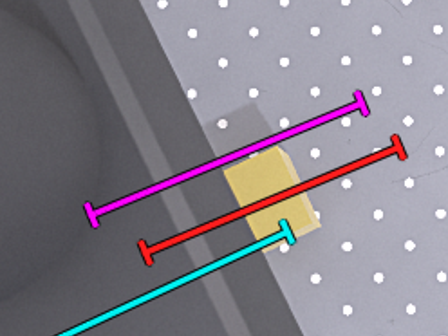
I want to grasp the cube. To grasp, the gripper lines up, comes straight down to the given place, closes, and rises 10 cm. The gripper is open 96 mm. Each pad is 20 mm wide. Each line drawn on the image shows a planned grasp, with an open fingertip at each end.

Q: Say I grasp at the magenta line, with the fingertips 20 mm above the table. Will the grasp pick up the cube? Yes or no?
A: Yes
